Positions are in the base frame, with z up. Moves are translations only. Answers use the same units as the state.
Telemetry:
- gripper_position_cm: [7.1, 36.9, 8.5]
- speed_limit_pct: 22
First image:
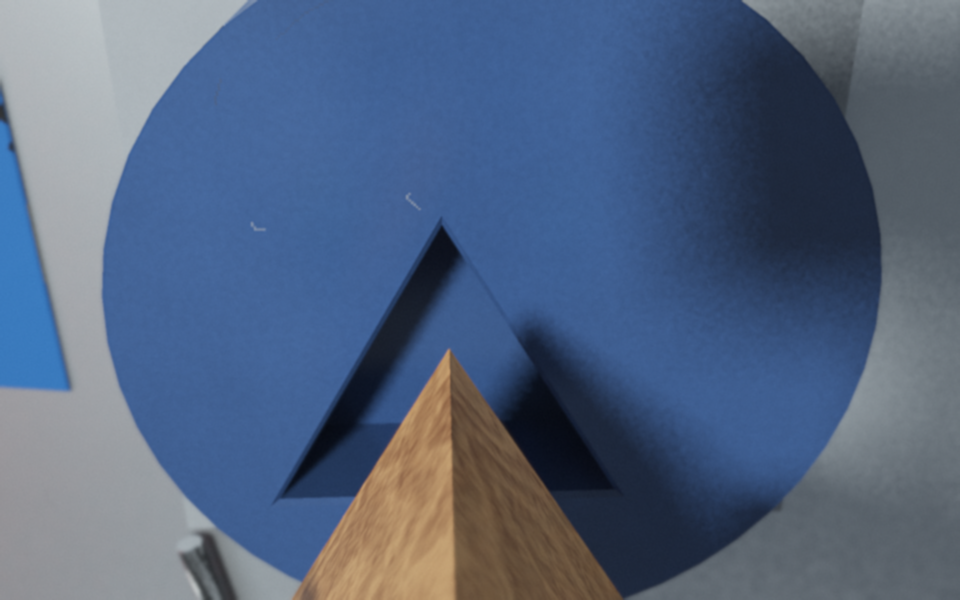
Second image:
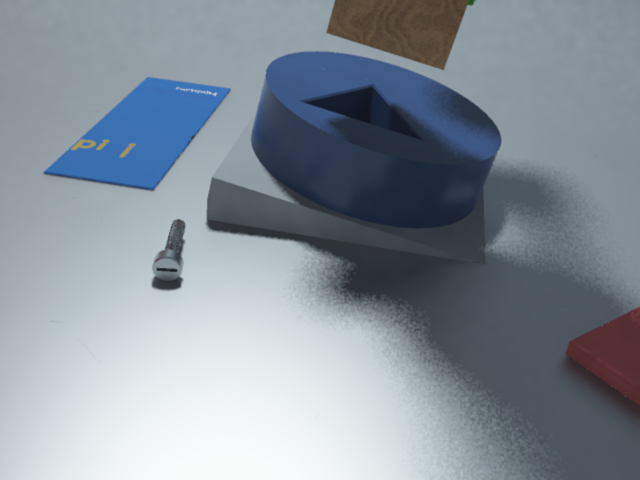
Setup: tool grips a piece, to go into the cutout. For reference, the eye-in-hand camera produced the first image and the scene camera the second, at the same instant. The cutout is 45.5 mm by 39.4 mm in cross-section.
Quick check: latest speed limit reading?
22%
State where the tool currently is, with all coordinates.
[7.1, 36.9, 8.5]
